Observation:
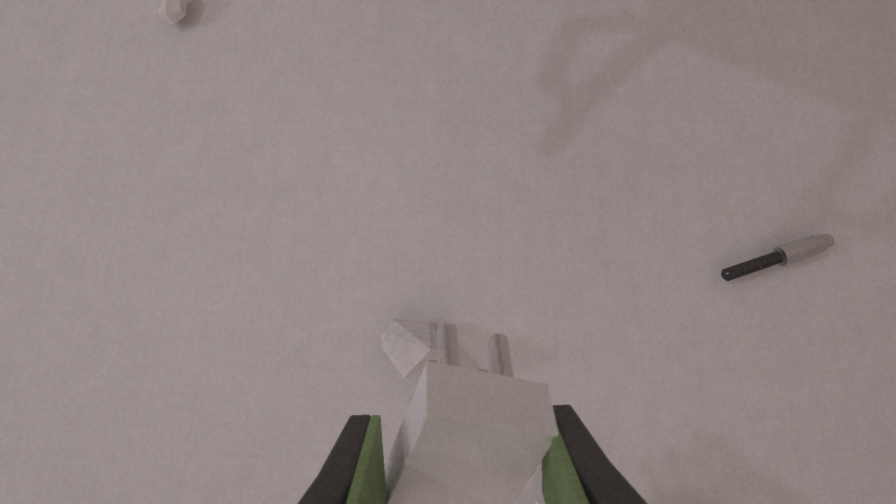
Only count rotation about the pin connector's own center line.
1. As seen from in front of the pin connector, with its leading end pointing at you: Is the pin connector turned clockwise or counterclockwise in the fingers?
counterclockwise
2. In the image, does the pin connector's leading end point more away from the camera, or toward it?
away
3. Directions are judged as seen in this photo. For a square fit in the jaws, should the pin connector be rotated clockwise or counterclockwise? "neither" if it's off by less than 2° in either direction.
counterclockwise
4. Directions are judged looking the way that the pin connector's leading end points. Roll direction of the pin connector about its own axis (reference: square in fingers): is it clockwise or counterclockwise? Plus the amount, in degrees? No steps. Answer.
clockwise, 19°
